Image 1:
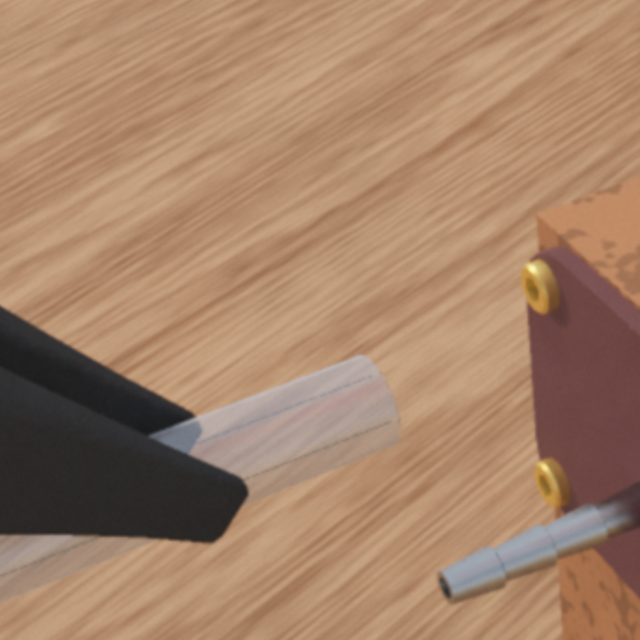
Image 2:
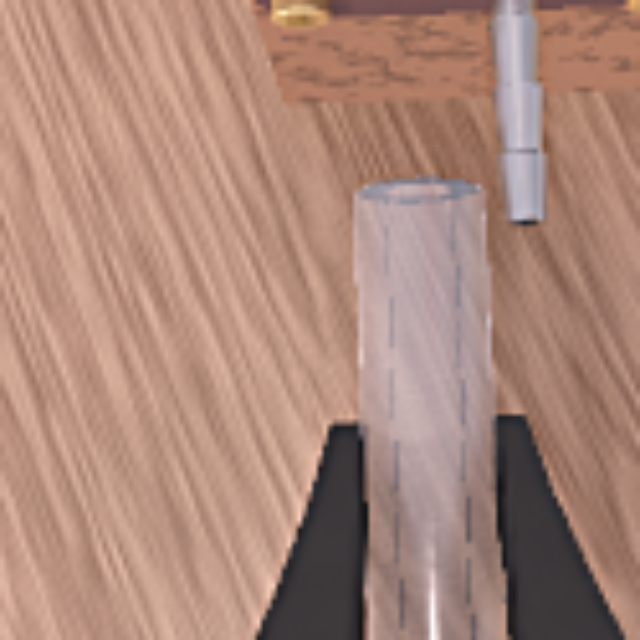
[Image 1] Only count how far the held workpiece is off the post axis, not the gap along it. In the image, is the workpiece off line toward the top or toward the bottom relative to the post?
Toward the top
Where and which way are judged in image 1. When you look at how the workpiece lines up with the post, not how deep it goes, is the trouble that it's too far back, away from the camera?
No
